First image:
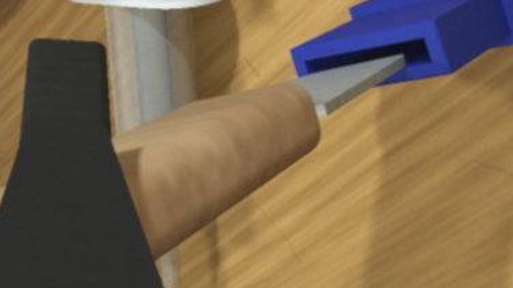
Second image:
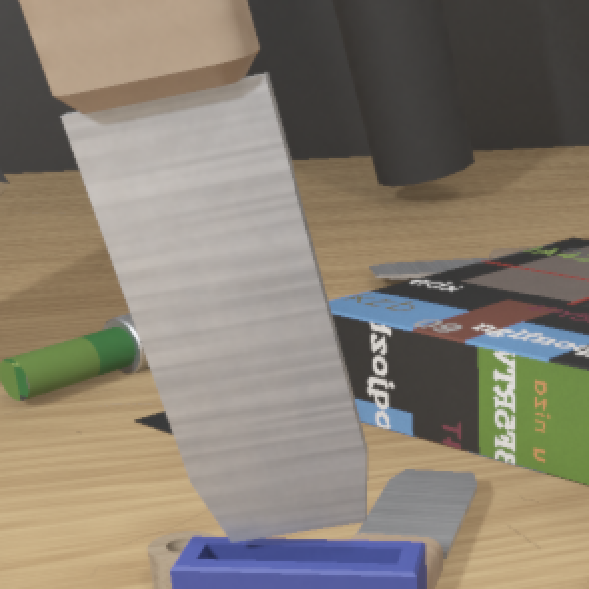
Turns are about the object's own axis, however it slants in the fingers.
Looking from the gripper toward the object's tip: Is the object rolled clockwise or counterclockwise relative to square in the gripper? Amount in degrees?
30° counterclockwise
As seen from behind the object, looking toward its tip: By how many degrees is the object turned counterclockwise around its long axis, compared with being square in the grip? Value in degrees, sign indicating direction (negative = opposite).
30
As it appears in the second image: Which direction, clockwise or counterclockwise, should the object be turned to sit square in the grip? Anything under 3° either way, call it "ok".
clockwise
